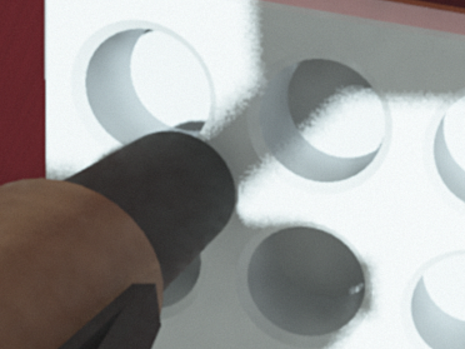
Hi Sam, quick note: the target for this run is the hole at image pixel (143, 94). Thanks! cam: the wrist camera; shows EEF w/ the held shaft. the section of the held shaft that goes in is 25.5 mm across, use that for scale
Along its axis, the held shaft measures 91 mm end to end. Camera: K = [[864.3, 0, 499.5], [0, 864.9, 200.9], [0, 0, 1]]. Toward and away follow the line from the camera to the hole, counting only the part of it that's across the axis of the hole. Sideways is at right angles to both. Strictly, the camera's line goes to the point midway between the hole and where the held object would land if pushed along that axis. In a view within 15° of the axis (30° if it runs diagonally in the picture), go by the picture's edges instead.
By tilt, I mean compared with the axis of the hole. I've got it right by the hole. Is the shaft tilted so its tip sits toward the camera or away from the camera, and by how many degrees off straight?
Tip away from the camera, 2°

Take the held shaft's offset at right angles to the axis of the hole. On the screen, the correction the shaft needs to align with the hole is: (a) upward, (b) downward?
(a) upward
